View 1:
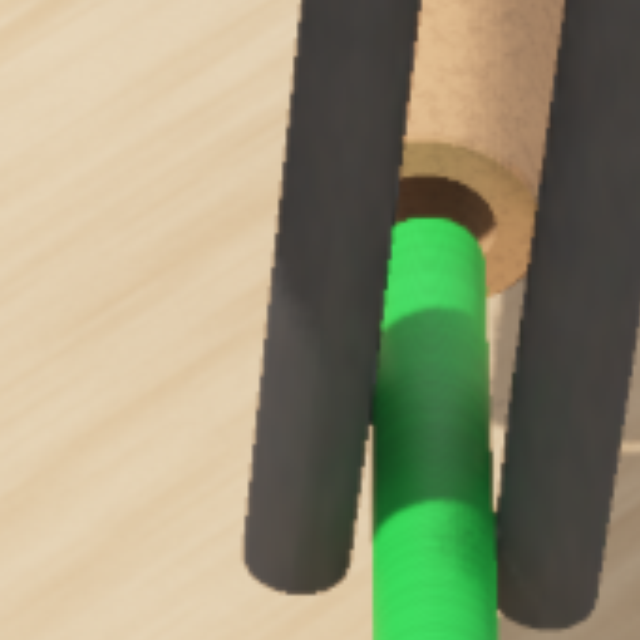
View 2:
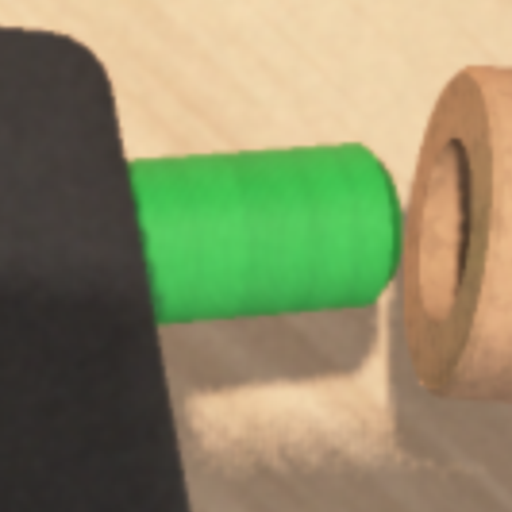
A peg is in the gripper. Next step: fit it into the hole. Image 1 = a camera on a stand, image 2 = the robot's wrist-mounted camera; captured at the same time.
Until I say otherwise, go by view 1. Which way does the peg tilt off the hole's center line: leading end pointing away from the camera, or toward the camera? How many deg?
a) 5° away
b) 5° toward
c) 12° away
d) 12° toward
c

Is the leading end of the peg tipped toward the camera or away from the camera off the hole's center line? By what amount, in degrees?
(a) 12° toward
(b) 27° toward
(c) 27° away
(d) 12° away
d

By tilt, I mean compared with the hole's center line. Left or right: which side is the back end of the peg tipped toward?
Right

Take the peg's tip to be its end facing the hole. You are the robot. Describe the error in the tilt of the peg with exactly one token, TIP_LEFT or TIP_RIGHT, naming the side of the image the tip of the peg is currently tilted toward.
TIP_LEFT
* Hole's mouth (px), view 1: (431, 223)
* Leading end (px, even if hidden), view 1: (427, 259)
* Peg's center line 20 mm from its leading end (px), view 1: (430, 412)
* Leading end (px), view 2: (378, 223)
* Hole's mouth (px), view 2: (444, 231)
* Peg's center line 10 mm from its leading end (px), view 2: (187, 238)
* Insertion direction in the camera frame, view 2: [1.00, 0.08, 0.05]
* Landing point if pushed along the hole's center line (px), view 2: (442, 228)
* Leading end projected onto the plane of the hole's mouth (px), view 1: (432, 228)

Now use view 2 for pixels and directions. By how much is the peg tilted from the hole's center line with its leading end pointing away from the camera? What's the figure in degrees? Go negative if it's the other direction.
+9
